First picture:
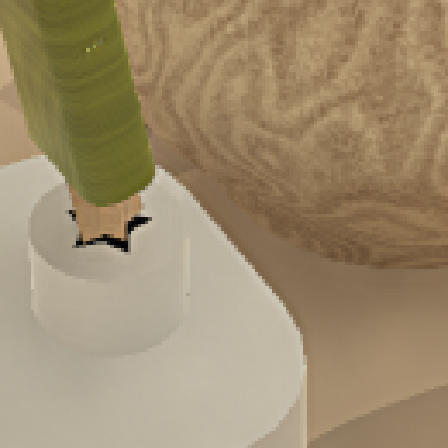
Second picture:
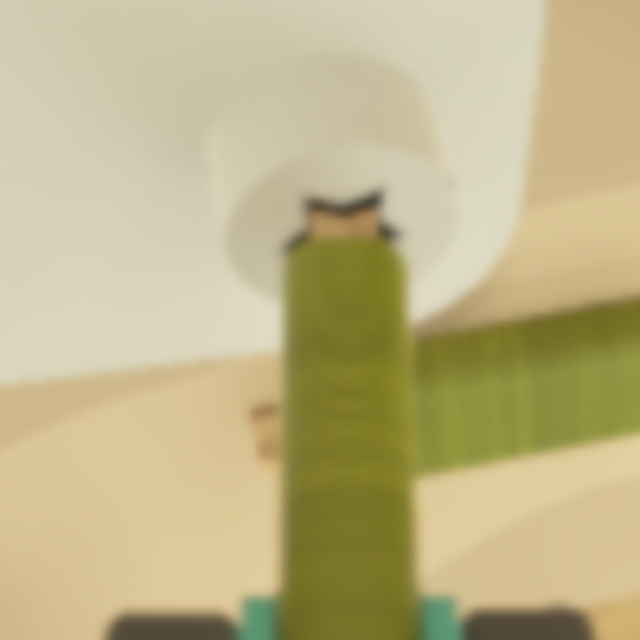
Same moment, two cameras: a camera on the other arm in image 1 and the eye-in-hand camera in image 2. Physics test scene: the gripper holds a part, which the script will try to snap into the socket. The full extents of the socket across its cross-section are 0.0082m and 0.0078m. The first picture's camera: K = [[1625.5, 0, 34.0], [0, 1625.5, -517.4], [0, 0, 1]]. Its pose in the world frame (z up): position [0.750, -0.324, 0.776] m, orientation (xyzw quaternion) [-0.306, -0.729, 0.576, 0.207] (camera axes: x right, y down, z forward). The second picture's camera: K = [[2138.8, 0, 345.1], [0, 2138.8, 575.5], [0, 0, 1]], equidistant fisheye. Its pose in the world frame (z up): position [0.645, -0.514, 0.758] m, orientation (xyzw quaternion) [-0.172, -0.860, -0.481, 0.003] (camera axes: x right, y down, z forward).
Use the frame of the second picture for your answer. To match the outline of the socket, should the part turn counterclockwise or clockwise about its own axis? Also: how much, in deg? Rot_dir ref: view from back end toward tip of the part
2° clockwise

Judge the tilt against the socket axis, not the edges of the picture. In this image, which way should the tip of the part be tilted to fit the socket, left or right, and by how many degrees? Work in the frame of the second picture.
Left, 9 degrees

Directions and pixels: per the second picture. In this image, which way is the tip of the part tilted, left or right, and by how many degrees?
Right, 9 degrees

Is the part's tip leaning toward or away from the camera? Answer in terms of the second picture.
It's leaning away from the camera.
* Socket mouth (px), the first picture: (107, 224)
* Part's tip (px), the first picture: (108, 220)
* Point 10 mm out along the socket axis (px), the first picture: (103, 131)
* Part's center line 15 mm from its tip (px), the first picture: (73, 83)
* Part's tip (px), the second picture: (344, 240)
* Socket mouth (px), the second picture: (343, 229)
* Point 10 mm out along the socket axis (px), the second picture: (372, 354)
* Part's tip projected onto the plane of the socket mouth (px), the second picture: (343, 232)
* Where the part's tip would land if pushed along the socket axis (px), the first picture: (108, 226)
